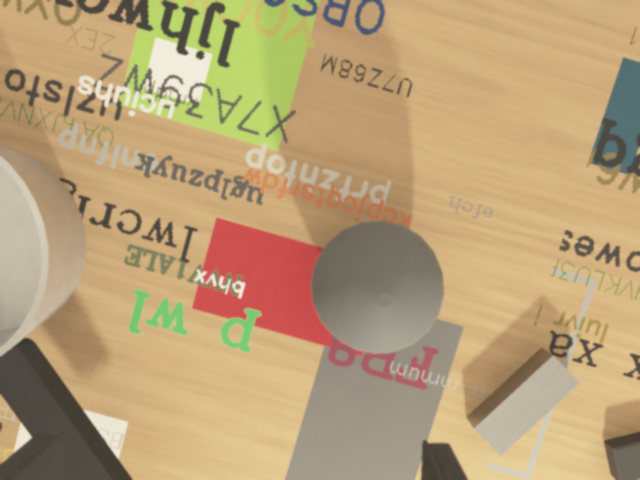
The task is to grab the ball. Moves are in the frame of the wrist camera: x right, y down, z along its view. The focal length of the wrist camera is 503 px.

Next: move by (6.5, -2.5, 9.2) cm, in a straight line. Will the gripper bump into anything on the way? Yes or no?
No
